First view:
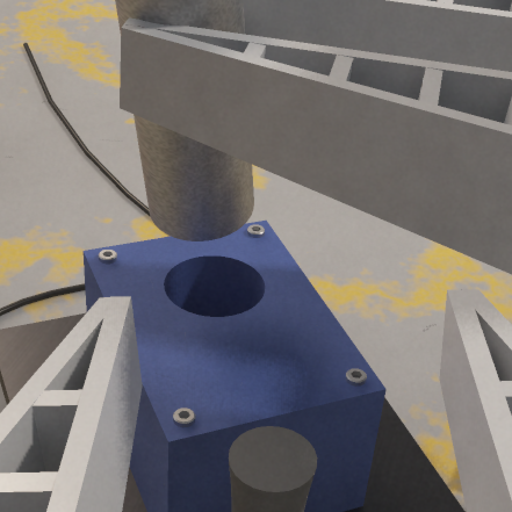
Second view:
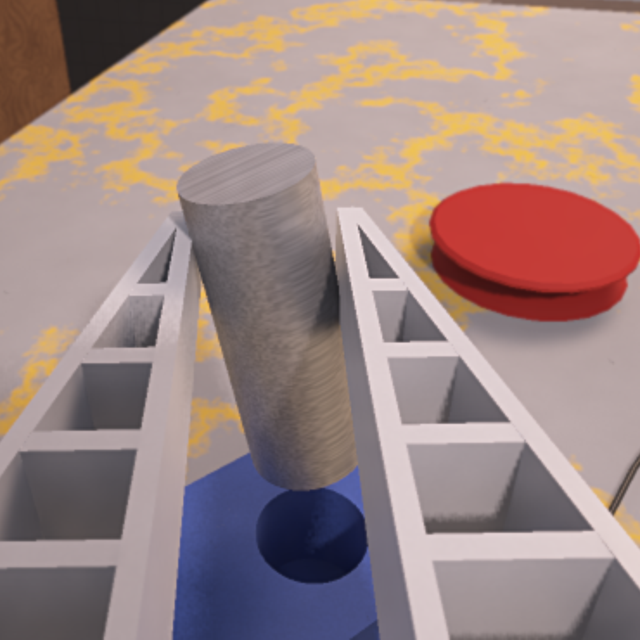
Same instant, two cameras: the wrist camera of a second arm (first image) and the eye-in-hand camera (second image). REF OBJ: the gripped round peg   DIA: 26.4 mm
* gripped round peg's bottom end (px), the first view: (201, 205)
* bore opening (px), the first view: (214, 285)
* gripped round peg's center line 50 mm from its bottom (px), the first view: (182, 29)
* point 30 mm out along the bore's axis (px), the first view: (219, 188)
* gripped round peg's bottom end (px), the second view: (308, 445)
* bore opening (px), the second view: (311, 532)
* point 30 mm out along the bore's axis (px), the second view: (313, 442)
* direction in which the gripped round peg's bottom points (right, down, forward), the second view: [0.20, 0.87, 0.45]
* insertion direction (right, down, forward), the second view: [0.02, 0.86, 0.52]
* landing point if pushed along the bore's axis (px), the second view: (307, 517)
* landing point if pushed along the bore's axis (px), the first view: (199, 284)

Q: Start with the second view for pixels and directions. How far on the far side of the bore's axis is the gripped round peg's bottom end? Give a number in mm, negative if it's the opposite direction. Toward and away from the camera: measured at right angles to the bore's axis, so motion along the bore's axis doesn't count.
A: +4.0

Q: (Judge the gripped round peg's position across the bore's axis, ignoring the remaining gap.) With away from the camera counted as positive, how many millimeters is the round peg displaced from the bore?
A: 4.0 mm

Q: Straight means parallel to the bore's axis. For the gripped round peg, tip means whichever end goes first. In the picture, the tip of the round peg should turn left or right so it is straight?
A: left

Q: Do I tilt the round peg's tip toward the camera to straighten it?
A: No.

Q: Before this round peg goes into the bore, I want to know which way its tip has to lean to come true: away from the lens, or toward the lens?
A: Away from the lens

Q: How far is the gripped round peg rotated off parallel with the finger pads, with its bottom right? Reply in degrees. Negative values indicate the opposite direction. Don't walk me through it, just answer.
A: +10

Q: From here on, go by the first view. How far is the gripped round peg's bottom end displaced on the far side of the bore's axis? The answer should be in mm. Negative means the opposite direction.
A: +0.1
